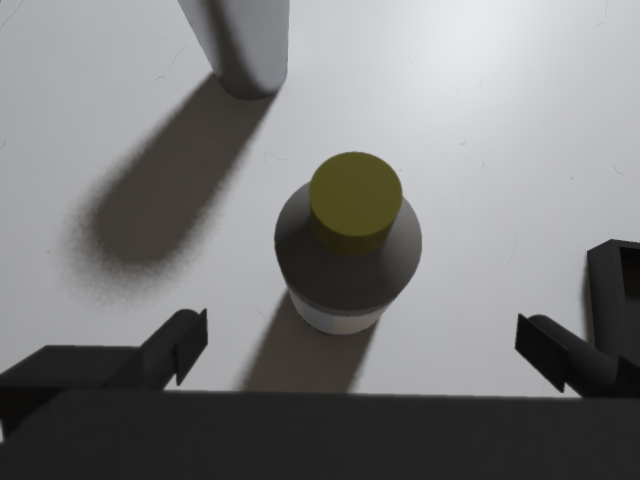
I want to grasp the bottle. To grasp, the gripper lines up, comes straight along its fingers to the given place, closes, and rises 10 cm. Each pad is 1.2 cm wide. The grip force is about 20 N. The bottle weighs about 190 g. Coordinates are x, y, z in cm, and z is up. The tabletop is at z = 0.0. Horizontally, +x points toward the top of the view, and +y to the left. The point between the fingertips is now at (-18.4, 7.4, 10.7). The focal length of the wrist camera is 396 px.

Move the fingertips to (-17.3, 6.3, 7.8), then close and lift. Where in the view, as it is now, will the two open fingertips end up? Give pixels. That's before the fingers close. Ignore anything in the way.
(257, 307) and (505, 311)

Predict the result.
It slips out as the fingers close.

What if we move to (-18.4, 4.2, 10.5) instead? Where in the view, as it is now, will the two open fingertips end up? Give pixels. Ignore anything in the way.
(309, 326) and (615, 331)

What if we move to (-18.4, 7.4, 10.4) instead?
(209, 327) and (512, 332)

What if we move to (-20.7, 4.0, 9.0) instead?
(313, 401) and (605, 406)

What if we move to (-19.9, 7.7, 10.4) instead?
(194, 375) and (510, 380)

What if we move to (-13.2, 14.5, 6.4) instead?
(91, 225) and (301, 228)

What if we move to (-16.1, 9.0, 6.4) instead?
(202, 286) and (425, 289)

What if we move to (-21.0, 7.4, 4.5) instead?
(240, 404) and (461, 408)

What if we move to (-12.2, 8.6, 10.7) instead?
(192, 157) and (456, 160)
